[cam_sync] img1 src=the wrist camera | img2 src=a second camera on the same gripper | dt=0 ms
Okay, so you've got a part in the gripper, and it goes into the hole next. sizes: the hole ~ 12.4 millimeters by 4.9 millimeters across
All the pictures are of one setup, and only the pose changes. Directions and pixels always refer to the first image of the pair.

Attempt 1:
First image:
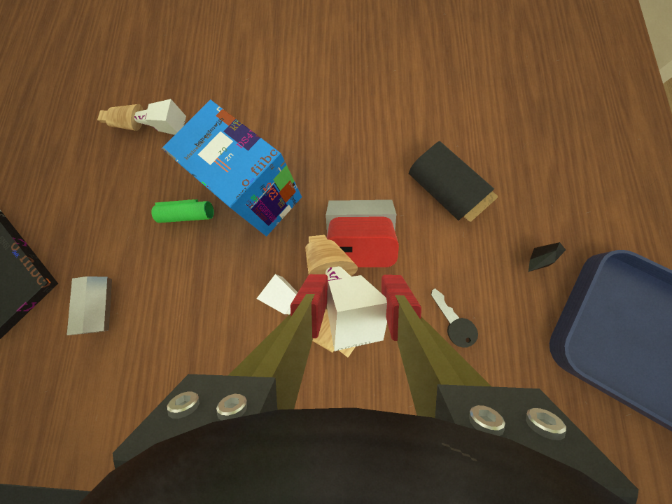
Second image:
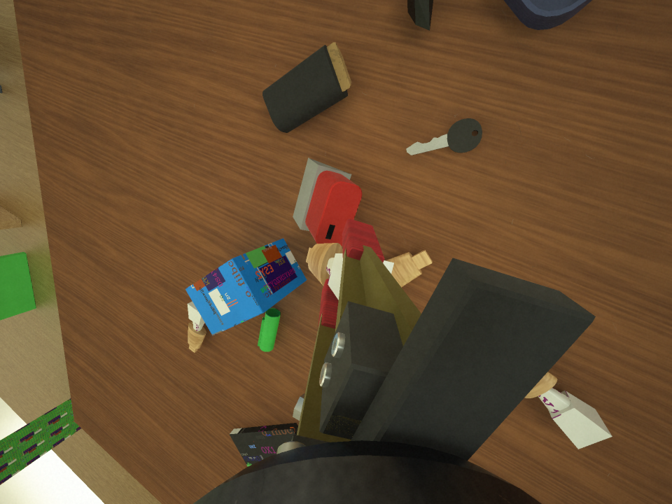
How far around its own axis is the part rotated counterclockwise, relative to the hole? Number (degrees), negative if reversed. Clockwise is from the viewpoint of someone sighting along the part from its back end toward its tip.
-5
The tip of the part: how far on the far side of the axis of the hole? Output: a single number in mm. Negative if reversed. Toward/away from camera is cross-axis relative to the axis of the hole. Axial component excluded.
-10
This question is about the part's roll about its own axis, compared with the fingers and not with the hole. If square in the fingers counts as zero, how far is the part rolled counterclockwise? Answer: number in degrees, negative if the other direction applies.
-5
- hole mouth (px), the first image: [344, 249]
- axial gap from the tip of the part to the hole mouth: 8 mm

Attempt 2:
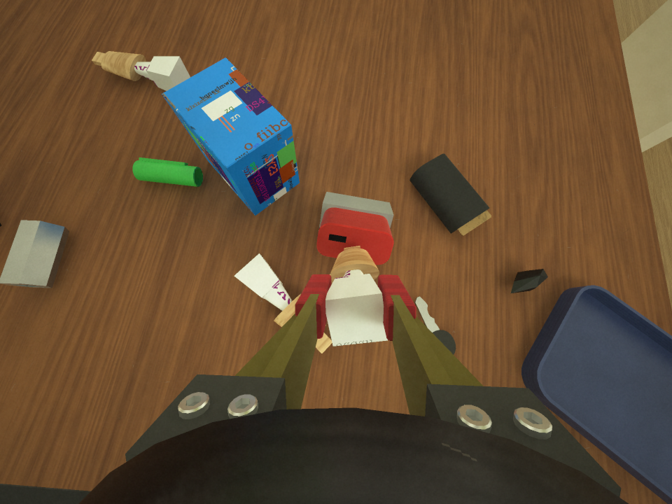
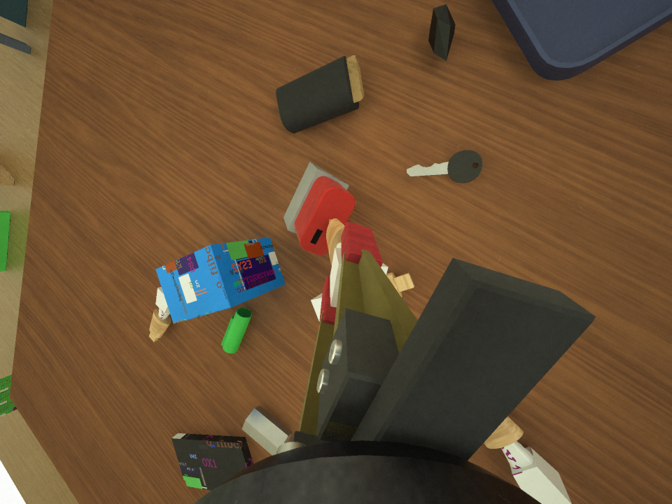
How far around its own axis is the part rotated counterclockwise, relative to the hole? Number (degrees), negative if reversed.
19
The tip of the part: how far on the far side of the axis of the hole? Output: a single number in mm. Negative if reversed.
7
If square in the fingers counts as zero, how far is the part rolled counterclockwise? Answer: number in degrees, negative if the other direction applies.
8
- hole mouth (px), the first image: [337, 238]
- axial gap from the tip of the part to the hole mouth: 1 mm

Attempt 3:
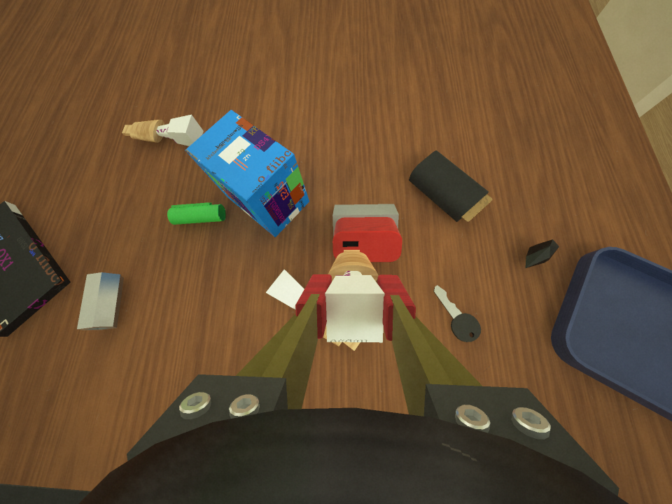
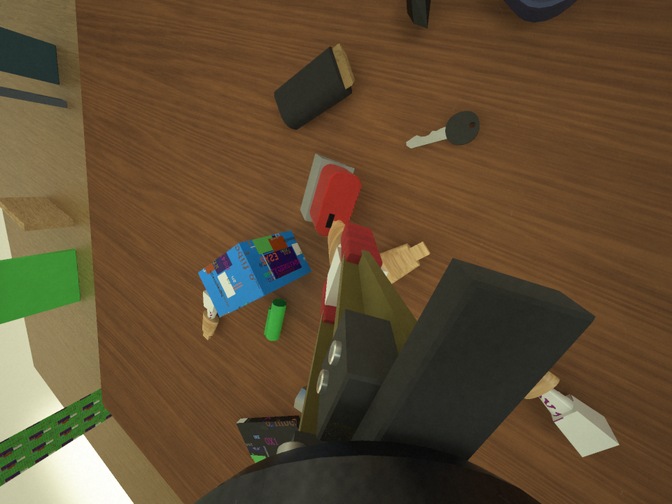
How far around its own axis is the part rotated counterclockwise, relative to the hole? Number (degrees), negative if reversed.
0
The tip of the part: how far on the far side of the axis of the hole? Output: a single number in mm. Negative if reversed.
-1
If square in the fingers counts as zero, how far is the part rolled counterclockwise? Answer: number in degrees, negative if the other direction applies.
0
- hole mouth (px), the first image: [350, 244]
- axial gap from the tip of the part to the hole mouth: 18 mm

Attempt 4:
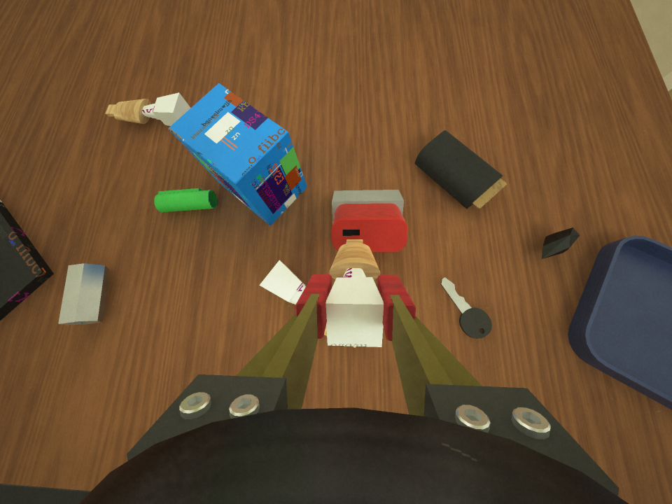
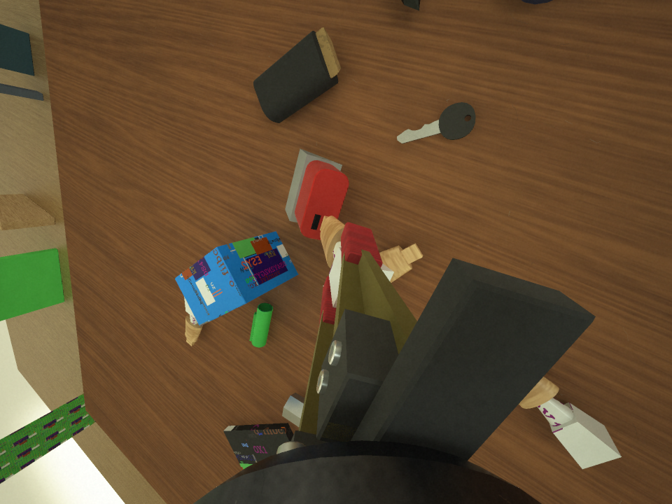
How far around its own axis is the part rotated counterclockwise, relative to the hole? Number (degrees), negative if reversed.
0
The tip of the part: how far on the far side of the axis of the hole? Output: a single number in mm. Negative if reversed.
5
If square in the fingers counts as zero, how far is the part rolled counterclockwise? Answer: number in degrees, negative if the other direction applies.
0
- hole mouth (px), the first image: [351, 232]
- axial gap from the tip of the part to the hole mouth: 5 mm
